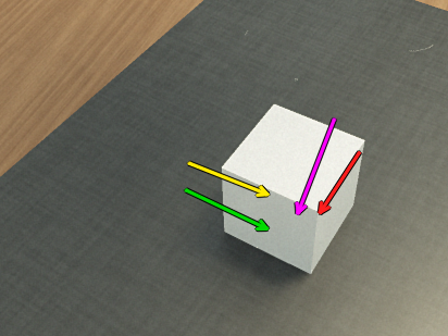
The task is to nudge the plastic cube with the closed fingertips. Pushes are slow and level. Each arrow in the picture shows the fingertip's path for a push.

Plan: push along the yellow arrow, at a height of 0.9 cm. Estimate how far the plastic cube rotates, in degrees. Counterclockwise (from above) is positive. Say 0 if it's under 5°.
0
